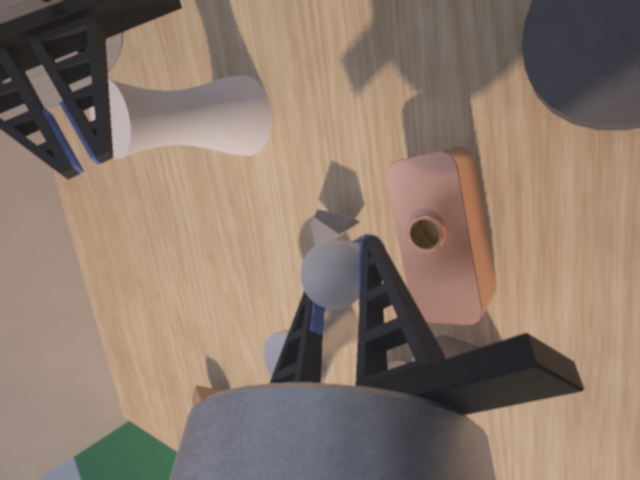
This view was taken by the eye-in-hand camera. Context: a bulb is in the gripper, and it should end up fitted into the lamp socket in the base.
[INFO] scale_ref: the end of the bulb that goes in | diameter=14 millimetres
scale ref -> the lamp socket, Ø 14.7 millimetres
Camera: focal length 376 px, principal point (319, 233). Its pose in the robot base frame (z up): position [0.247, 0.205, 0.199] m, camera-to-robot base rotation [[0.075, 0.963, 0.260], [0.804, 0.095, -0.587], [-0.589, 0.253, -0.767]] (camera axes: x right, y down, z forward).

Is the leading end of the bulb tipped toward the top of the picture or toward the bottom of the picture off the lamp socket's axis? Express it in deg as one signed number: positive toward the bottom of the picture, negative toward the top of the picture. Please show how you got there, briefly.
Leading end at (371, 248)
30 mm back along its center line: (333, 275)
If it were straight, that would be at (329, 273)
The difference has a component of 0.6 px toward the bottom of the picture
At about 2.64 px/mm, that's 0.6 / 2.64 = 0.2 mm
Its back end leans asin(0.2 / 30) = 0° that way
Final answer: 0

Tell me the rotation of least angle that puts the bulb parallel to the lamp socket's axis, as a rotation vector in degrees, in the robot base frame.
[3, -1, 0]

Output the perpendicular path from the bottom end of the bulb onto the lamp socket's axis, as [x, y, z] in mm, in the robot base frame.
[3.1, 7.7, 0.0]

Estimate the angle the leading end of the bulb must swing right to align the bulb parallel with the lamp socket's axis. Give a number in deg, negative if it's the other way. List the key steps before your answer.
Leading end at (371, 248)
30 mm back along its center line: (333, 275)
If it were straight, that would be at (329, 273)
The difference has a component of 3.7 px right
At about 2.49 px/mm, that's 3.7 / 2.49 = 1.5 mm
Its back end leans asin(1.5 / 30) = 3° that way, so its leading end points left
Final answer: 3

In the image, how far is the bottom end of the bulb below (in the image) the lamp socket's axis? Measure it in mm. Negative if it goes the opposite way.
-2.4

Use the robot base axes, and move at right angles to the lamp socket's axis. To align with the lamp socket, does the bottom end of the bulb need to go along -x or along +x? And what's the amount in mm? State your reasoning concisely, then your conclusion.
Move right ≈ 7.9 mm, along [0.09, 1.00, 0.00]
Move toward the bottom of the picture ≈ 2.4 mm, along [1.00, -0.09, 0.00]
x: 7.9 × 0.09 + 2.4 × 1.0 = 3.1 mm
Final answer: 3.1 mm +x

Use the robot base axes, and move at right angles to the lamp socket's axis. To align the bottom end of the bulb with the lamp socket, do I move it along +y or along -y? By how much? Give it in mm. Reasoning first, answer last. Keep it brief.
Move right ≈ 7.9 mm, along [0.09, 1.00, 0.00]
Move toward the bottom of the picture ≈ 2.4 mm, along [1.00, -0.09, 0.00]
y: 7.9 × 1.0 + 2.4 × -0.09 = 7.7 mm
Final answer: 7.7 mm +y

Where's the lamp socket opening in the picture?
(424, 234)

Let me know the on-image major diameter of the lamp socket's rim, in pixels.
31

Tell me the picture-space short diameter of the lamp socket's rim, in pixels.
28

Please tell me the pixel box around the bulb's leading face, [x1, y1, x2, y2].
[356, 233, 386, 264]

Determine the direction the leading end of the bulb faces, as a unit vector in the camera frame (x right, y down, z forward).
[0.55, -0.27, 0.79]

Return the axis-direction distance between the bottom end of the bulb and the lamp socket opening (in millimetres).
37.8

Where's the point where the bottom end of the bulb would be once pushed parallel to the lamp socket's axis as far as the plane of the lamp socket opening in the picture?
(408, 226)
